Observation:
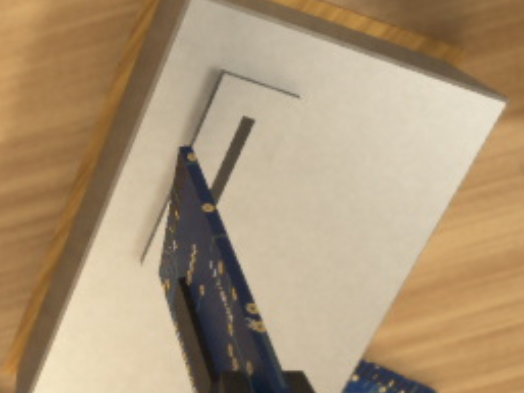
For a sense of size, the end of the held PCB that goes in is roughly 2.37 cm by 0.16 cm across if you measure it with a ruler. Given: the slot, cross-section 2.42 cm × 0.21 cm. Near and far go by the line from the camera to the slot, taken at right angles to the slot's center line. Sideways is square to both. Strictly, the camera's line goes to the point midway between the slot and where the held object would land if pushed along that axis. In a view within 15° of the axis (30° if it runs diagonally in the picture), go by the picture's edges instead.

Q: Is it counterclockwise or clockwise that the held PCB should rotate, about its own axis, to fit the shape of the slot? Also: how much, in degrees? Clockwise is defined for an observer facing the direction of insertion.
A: clockwise, 18°
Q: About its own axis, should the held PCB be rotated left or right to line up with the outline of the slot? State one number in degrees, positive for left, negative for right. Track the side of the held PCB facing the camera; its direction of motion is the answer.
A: -18
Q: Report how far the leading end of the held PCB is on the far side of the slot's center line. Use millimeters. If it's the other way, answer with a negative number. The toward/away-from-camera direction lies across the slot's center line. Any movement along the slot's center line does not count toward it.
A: -7.1
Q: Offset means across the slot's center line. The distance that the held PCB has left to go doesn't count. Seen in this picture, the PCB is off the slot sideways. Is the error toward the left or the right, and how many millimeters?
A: Toward the left, 7.2 mm
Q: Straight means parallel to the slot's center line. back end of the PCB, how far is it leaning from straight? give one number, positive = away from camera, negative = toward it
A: +20°
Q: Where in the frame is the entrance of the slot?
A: (218, 186)
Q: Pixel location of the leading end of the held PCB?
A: (173, 212)
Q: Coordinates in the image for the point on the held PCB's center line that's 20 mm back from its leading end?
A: (216, 338)
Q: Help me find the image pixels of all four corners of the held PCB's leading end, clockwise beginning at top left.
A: (178, 145), (191, 144), (168, 271), (158, 272)
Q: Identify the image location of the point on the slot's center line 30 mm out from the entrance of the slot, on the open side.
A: (262, 291)
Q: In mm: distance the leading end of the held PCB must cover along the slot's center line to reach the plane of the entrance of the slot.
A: 17.4 mm
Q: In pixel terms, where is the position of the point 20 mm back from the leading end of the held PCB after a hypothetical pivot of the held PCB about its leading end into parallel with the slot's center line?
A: (195, 295)
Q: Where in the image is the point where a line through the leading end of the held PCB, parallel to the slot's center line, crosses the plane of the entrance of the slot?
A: (159, 162)
